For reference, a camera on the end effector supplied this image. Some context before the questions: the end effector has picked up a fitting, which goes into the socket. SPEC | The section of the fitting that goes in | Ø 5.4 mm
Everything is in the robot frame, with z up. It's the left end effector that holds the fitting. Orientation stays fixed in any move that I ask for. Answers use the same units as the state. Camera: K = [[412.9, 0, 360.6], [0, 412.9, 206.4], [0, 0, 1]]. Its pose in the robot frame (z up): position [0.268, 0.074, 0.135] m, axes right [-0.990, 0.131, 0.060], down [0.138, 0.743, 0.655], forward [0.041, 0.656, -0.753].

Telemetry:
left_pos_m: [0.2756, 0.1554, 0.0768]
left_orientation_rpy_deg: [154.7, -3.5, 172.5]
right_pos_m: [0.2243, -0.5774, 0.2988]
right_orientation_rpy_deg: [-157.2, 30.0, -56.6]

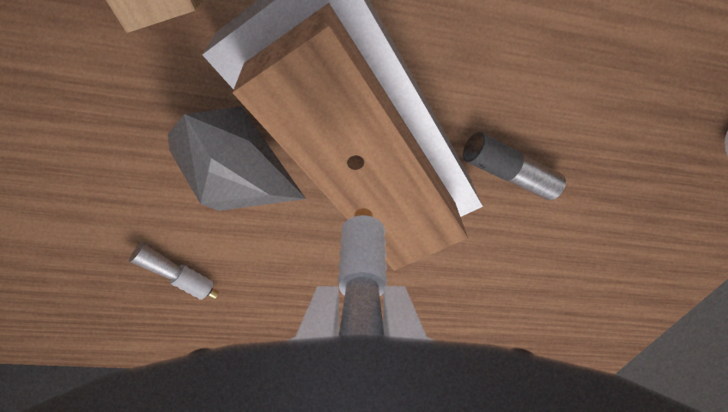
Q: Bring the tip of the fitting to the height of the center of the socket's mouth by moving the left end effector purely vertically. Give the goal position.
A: [0.2756, 0.1554, 0.0515]
